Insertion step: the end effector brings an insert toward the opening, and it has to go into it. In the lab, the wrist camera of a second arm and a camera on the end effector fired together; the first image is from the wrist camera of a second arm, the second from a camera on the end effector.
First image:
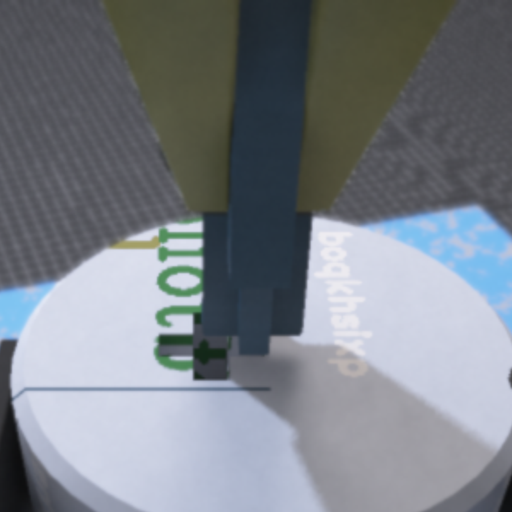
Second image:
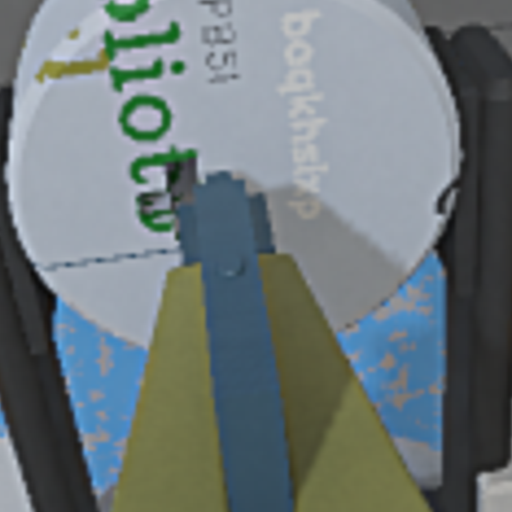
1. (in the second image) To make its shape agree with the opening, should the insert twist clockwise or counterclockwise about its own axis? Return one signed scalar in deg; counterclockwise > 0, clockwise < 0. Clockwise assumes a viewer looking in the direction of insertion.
0

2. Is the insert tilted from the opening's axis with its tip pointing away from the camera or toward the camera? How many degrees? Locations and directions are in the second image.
away, 5 degrees

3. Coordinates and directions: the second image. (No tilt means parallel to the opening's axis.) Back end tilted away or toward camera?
toward

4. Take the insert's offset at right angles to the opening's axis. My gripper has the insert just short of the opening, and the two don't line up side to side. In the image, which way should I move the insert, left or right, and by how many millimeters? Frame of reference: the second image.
Left, 3.6 mm

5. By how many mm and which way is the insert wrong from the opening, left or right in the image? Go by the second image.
3.6 mm right
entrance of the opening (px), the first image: (210, 345)
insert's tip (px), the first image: (251, 328)
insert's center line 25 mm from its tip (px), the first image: (265, 31)
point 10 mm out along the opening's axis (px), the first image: (212, 251)
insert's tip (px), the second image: (222, 209)
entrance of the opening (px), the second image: (185, 200)
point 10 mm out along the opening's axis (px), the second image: (191, 258)
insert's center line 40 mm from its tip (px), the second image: (256, 469)
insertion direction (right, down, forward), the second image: [-0.08, -0.71, 0.70]
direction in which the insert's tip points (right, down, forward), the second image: [-0.06, -0.64, 0.77]
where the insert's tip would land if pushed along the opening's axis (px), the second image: (220, 197)
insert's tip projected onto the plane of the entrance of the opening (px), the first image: (250, 346)

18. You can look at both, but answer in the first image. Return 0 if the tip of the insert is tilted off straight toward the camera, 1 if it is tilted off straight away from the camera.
0
